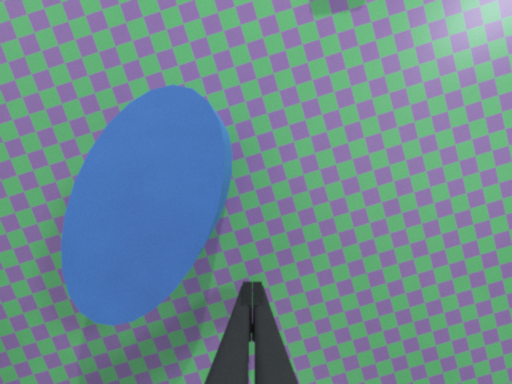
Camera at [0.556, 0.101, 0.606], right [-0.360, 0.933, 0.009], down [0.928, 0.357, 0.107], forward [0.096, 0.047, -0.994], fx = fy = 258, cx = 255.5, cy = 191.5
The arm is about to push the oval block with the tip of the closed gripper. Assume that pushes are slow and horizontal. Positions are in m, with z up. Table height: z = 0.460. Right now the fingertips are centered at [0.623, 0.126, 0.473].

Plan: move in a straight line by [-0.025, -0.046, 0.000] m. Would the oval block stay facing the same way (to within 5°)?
Yes.

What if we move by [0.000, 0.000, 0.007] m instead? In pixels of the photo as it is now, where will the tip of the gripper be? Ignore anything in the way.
[252, 304]
